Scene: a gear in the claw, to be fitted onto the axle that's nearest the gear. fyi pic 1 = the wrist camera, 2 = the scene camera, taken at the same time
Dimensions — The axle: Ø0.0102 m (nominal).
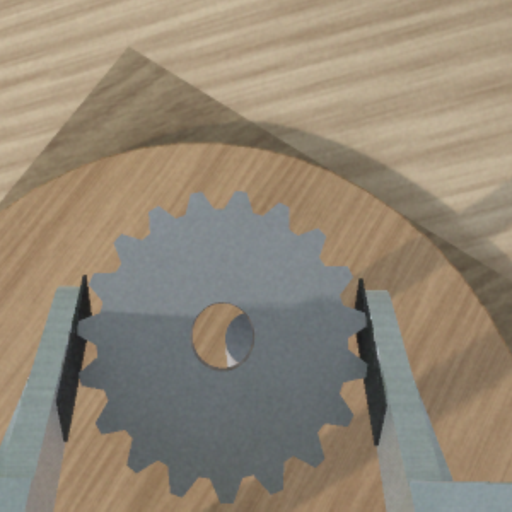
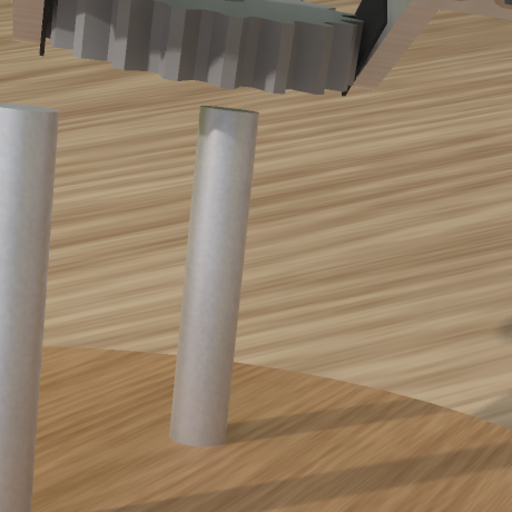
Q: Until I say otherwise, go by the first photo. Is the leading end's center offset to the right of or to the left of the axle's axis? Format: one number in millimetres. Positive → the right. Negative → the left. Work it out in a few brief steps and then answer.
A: Leading end at [222, 335], axle at [250, 338]
Gap along the axis ≈ 7.8 mm
Pushed straight on, it lands at [223, 339]
Its miss has a component of 27.4 px to the left
Scale that way ≈ 4.97 px/mm
Offset = 27.4 / 4.97 = 5.5 mm
=> -5.5
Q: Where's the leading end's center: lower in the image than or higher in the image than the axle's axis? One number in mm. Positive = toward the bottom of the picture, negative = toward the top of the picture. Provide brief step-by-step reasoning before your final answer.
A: Leading end at [222, 335], axle at [250, 338]
Gap along the axis ≈ 7.8 mm
Pushed straight on, it lands at [223, 339]
Its miss has a component of 1.1 px toward the bottom of the picture
Scale that way ≈ 5.3 px/mm
Offset = 1.1 / 5.3 = 0.2 mm
=> 0.2
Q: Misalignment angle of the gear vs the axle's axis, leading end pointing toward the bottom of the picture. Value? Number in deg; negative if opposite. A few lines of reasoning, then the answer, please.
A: Leading end at [222, 335]
10 mm back along its center line: [222, 336]
If it were straight, that would be at [221, 328]
The difference has a component of 8.0 px toward the bottom of the picture
At about 5.92 px/mm, that's 8.0 / 5.92 = 1.4 mm
Its back end leans asin(1.4 / 10) = 8° that way, so its leading end points toward the top of the picture
=> -8
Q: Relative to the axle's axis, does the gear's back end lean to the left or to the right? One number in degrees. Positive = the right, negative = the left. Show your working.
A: Leading end at [222, 335]
10 mm back along its center line: [222, 336]
If it were straight, that would be at [221, 328]
The difference has a component of 0.8 px to the right
At about 5.57 px/mm, that's 0.8 / 5.57 = 0.1 mm
Its back end leans asin(0.1 / 10) = 1° that way, so its leading end points to the left
=> 1
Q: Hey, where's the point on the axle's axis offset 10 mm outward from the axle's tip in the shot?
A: [251, 332]
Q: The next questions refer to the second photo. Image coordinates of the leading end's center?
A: [202, 59]
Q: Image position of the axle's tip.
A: [229, 109]
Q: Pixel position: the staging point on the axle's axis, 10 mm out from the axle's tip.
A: [235, 50]
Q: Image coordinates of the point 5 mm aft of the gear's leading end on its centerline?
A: [206, 29]
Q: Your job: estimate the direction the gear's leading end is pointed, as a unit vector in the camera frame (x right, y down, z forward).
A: [-0.17, 0.93, 0.33]
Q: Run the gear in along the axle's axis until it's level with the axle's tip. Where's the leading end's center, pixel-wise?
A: [198, 105]
